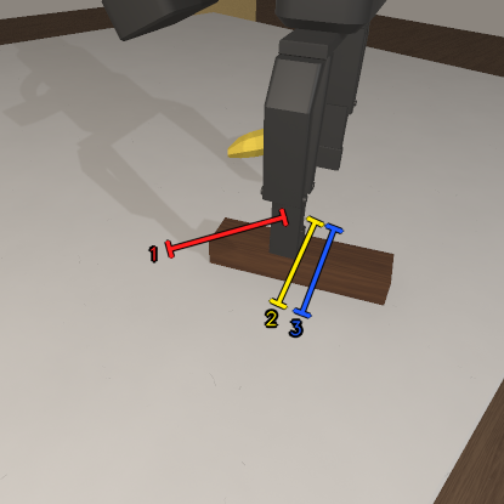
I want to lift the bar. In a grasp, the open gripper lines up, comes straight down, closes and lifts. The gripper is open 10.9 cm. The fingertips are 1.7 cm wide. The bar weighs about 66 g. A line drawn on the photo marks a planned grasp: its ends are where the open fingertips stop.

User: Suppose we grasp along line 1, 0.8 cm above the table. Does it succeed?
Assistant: No
